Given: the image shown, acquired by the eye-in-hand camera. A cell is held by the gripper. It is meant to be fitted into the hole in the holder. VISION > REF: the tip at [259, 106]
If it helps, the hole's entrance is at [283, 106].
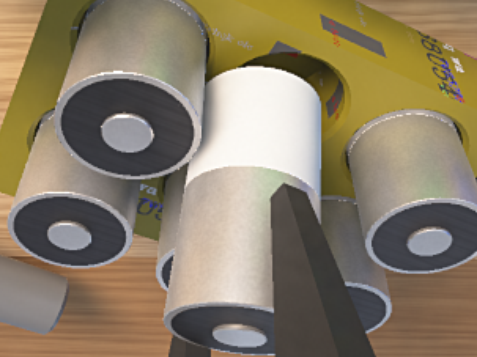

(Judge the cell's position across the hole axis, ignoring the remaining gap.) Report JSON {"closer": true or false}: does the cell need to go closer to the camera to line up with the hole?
{"closer": false}
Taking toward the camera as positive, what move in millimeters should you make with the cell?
-4.6 mm
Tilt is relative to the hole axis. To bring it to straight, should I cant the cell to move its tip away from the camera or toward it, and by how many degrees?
Tip away from the camera, 10°
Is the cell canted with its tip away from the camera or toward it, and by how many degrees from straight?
Tip toward the camera, 10°
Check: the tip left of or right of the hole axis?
Left
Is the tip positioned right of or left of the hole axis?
Left
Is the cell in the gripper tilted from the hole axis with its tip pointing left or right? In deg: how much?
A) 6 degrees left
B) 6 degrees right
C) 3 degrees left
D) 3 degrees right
B
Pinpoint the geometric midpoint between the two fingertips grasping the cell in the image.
[238, 241]
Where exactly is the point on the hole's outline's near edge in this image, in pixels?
[280, 56]
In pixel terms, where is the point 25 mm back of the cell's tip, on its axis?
[253, 185]
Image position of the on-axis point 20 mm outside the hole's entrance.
[287, 157]
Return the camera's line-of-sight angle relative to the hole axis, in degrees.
41 degrees
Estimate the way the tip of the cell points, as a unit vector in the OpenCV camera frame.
[0.11, -0.79, 0.60]
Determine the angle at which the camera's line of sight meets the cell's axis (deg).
52 degrees
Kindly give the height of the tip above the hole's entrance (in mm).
4.6 mm
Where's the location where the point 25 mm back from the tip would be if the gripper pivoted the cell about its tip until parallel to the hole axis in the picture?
[263, 174]
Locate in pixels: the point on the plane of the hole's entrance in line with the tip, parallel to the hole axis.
[259, 95]
